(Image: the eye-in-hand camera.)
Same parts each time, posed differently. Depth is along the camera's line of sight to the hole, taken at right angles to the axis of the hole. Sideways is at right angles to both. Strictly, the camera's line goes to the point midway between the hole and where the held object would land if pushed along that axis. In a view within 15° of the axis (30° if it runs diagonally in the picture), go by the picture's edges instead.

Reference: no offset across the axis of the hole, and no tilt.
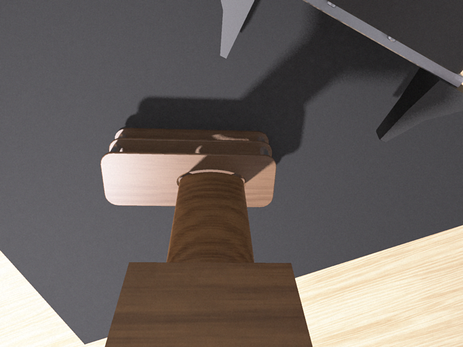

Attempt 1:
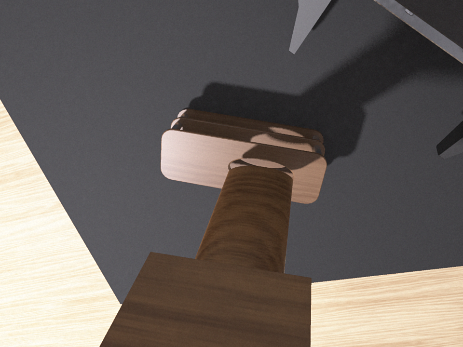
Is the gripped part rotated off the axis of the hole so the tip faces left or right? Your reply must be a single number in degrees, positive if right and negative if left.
2

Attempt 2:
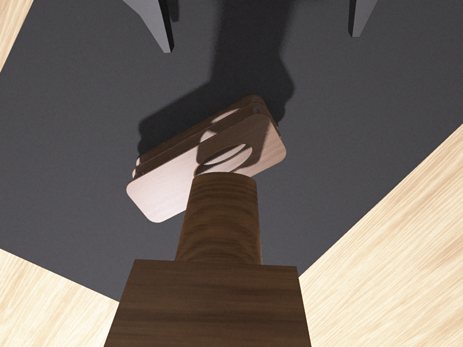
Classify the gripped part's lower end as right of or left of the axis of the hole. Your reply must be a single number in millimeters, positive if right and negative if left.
0.1
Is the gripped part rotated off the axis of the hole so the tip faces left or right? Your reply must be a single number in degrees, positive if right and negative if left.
3

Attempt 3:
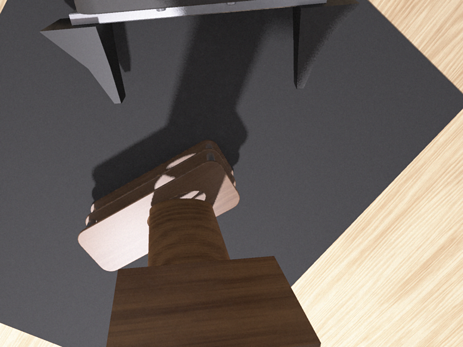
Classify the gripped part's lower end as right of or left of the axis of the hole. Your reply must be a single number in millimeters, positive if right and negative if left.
2.6
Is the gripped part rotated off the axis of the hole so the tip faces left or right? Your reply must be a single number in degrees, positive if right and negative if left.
-4

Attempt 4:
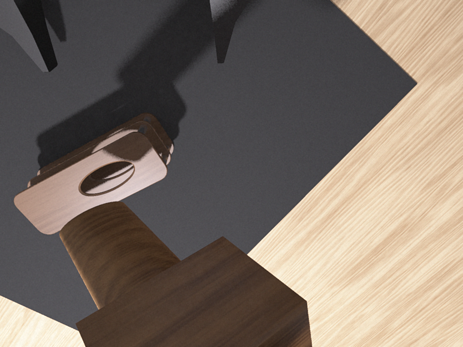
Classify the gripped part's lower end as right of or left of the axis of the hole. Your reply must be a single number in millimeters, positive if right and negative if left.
4.8
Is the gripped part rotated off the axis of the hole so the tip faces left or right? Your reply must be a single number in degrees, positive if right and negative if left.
-25
